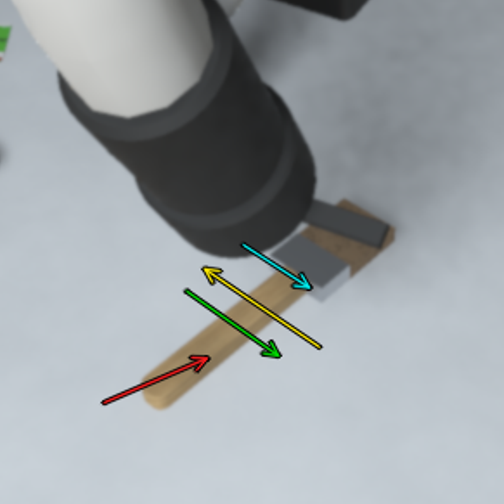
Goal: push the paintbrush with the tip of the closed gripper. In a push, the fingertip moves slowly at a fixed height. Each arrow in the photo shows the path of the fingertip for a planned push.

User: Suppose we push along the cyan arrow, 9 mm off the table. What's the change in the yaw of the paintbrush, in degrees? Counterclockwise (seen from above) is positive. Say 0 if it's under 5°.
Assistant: -19
